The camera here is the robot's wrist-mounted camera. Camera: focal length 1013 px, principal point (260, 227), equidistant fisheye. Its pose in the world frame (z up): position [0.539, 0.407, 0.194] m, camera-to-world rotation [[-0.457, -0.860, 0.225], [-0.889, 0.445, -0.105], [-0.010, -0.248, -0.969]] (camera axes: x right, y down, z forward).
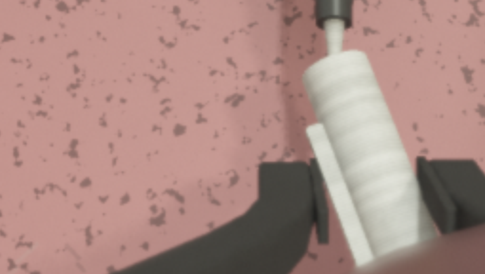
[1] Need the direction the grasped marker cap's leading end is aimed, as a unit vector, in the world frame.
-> [0.99, -0.14, 0.02]
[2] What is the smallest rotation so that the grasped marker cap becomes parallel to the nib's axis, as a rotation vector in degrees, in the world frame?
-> [0, 1, -20]
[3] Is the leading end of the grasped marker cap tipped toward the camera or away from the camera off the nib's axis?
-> Toward
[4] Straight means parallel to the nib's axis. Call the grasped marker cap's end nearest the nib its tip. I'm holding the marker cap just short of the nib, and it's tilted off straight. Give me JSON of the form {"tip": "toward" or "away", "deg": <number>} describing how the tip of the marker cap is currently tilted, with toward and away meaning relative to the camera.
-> {"tip": "toward", "deg": 2}
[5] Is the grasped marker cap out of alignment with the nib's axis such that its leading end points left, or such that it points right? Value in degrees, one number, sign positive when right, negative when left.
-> -20
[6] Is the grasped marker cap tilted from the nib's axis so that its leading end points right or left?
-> Left
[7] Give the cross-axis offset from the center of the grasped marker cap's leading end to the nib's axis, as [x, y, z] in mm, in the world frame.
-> [-0.2, -0.3, -2.5]
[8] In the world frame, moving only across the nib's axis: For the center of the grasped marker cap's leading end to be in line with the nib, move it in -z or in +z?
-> -z
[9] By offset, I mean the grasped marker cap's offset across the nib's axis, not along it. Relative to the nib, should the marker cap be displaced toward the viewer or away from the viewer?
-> Away from the viewer
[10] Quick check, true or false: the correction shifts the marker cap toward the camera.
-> False
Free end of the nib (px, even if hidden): (334, 58)
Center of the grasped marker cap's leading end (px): (333, 66)
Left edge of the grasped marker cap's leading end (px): (301, 77)
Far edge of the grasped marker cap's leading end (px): (333, 78)
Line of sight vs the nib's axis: 66°
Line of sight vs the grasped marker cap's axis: 70°
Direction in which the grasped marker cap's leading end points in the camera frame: [-0.33, -0.92, 0.22]
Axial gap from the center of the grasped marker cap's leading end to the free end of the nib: 2 mm
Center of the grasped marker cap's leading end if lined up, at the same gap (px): (334, 73)
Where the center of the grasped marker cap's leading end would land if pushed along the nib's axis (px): (333, 52)
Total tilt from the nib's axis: 20°
